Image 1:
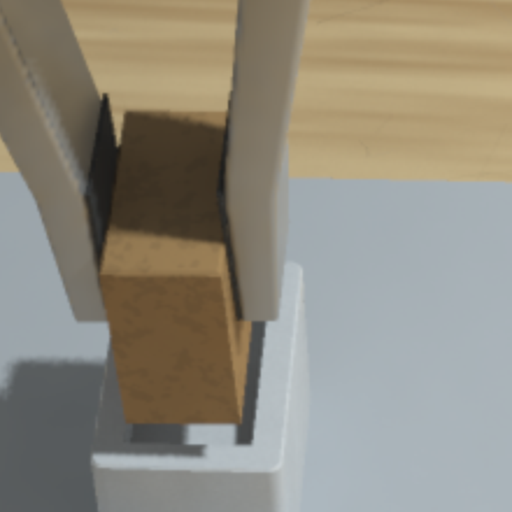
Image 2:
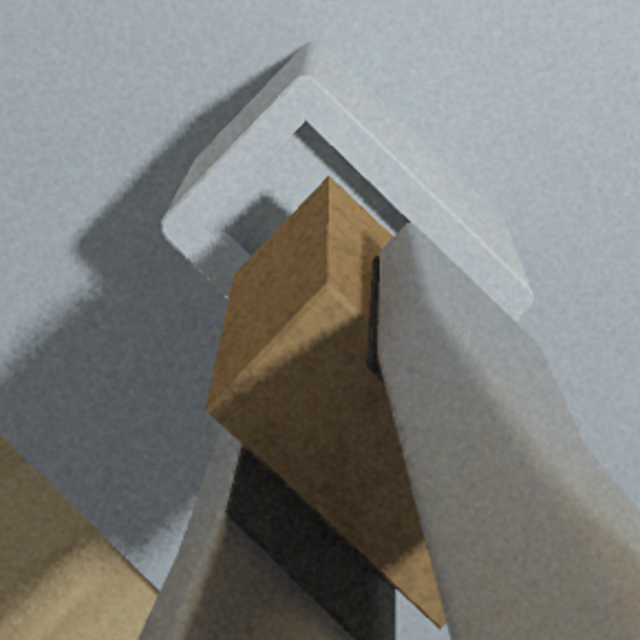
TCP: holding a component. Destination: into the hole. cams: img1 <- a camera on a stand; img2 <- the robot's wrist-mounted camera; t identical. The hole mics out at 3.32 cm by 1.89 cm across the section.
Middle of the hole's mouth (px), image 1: [199, 360]
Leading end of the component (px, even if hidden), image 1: [193, 343]
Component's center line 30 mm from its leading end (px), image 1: [173, 205]
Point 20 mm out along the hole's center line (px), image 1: [189, 267]
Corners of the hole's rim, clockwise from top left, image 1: [148, 278], [271, 281], [252, 446], [123, 442]
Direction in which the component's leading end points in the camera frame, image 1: [0.07, 0.64, 0.76]
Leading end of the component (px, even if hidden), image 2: [372, 309]
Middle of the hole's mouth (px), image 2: [347, 262]
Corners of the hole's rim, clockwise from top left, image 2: [305, 120], [490, 298], [388, 406], [203, 226]
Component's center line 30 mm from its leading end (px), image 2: [382, 439]
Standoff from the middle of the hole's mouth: 8 mm
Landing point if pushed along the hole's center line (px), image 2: [372, 284]
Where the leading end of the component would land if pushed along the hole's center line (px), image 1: [197, 381]
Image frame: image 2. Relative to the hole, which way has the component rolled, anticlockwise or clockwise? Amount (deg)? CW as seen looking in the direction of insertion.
0°
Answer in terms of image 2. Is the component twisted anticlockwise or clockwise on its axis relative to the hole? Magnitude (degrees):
0°
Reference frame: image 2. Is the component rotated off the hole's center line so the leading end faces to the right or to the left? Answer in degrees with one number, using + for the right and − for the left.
-1
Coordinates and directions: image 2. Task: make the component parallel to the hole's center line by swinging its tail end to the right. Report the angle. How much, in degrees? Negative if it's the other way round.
-1
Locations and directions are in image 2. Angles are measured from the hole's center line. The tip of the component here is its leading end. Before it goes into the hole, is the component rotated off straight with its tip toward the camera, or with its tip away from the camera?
It's rotated with its tip toward the camera.
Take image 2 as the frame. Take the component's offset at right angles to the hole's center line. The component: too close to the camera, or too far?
Too far
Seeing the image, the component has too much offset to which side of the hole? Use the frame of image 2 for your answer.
The right
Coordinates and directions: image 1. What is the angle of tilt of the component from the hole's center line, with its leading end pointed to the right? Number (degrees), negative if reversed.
1
